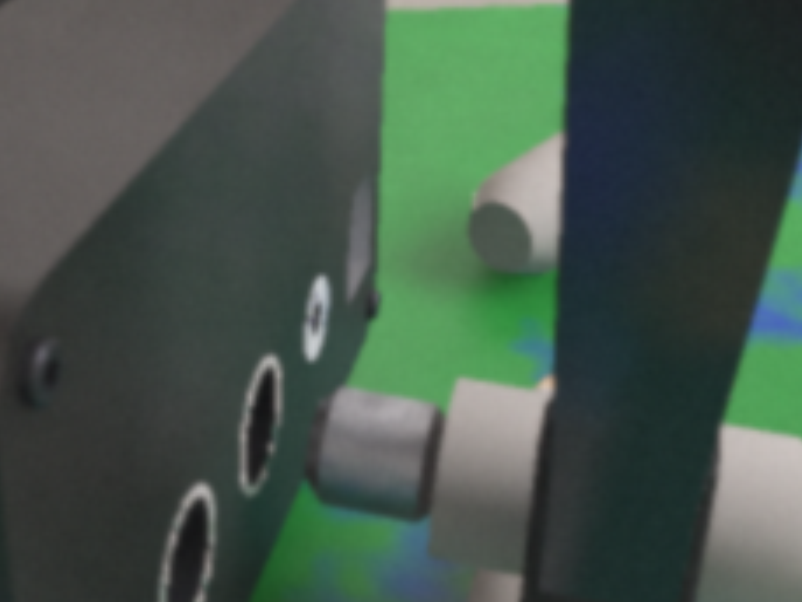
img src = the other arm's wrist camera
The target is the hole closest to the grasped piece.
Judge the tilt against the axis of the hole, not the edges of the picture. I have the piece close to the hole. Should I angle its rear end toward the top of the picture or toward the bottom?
Top
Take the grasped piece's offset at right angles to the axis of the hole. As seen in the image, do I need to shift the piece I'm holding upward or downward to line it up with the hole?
upward
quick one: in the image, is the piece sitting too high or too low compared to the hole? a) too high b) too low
b
